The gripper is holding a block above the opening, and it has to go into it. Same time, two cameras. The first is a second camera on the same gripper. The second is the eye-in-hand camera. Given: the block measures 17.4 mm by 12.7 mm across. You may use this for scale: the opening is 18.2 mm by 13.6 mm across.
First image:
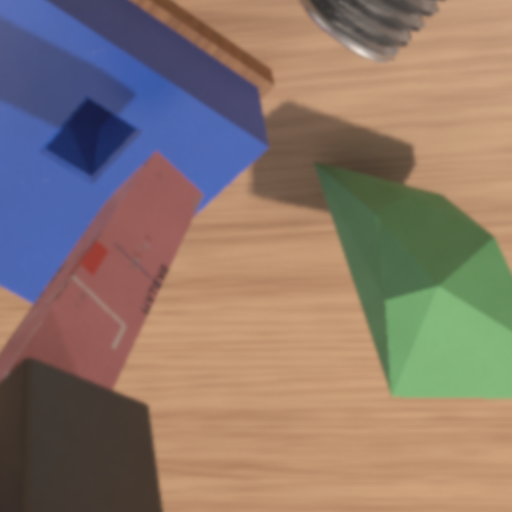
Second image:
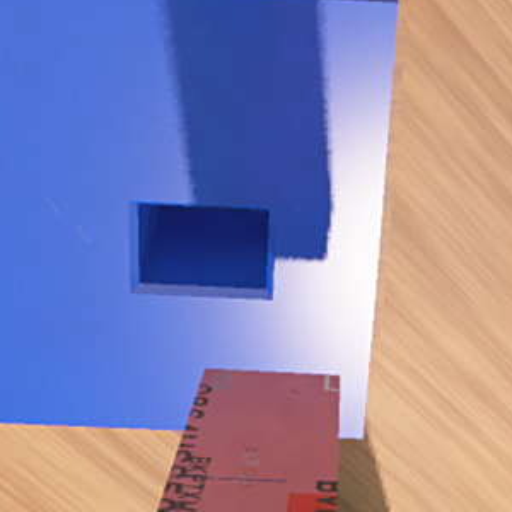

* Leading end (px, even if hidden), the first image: [154, 196]
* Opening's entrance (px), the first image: [89, 141]
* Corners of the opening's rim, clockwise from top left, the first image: [88, 101], [136, 132], [91, 179], [44, 151]
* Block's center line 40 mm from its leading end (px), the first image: [76, 328]
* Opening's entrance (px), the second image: [202, 251]
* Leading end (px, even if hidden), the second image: [270, 417]
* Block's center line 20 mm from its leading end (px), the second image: [258, 491]
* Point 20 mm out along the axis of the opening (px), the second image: [181, 344]
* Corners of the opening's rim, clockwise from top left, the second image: [136, 207], [268, 213], [266, 294], [137, 288]
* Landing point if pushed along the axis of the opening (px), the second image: [281, 318]
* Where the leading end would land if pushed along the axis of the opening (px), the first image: [157, 135]

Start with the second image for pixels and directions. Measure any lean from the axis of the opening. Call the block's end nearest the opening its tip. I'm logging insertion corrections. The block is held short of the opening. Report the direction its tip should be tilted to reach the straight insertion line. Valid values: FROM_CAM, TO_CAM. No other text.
TO_CAM

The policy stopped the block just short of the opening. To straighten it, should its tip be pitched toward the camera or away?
Its tip should be pitched toward the camera.

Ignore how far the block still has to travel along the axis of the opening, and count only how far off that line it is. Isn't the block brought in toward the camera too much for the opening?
No

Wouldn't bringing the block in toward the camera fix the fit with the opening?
Yes

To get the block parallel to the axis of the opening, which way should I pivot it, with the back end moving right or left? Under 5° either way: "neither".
neither

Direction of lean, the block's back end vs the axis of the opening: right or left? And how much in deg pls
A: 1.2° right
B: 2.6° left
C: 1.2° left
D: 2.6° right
B

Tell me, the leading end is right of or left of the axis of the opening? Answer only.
Right

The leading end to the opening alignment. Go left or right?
Left
